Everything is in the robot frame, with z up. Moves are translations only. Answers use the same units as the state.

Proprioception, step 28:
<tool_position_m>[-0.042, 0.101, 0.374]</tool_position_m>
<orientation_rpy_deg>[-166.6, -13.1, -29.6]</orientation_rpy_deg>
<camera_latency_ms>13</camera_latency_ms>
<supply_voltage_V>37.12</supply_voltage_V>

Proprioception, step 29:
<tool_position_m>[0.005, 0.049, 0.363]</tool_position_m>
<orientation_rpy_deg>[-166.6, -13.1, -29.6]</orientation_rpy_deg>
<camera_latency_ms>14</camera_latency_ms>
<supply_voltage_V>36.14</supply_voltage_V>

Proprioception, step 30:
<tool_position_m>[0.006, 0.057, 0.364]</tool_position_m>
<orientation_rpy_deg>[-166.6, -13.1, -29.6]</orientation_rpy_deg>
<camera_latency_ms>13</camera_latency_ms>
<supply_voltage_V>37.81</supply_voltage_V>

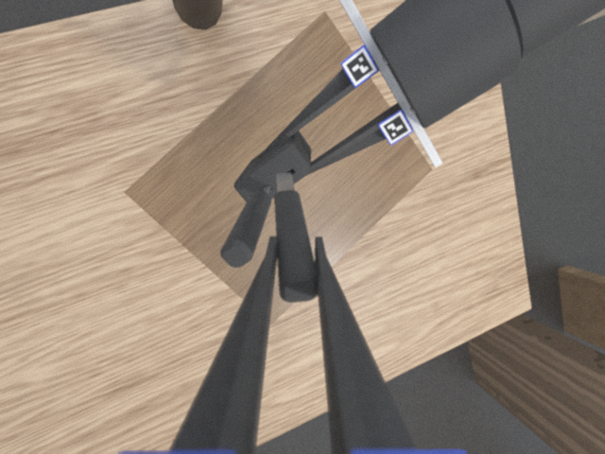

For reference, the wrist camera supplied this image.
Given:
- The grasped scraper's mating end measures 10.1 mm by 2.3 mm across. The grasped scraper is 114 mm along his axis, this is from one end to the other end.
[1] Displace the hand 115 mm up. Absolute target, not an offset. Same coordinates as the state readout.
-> [0.006, 0.057, 0.479]

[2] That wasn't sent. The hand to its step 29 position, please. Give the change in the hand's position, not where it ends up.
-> [-0.001, -0.008, -0.001]
